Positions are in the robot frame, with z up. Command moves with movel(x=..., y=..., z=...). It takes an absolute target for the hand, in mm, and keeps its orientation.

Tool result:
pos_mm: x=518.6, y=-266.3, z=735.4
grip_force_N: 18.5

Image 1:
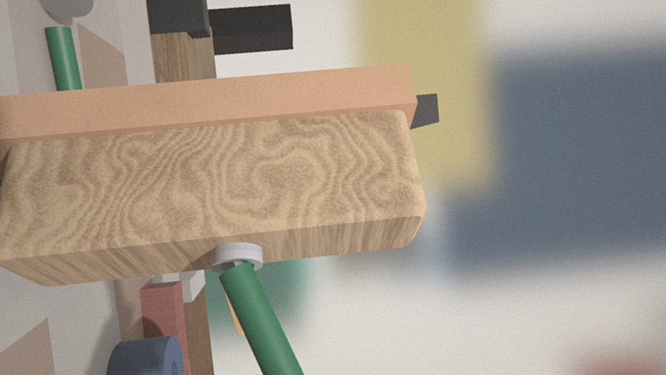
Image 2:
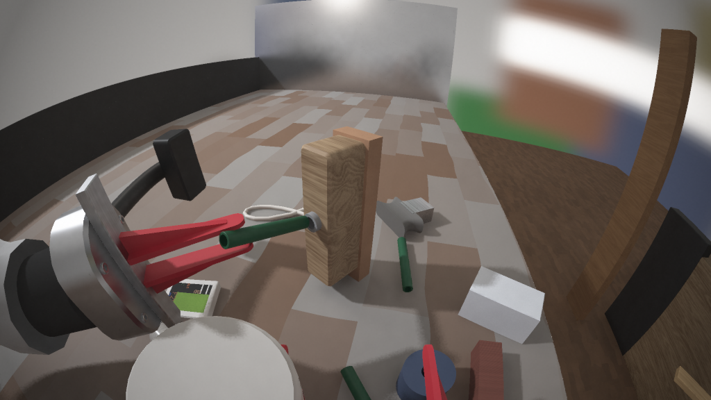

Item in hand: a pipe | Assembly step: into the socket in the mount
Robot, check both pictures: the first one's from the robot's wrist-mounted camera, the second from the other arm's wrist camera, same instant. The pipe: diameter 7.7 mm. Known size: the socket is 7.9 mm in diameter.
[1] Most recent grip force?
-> 18.5 N

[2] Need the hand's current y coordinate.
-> -266.3

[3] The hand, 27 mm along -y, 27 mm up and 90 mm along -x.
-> movel(x=428.6, y=-293.3, z=762.4)
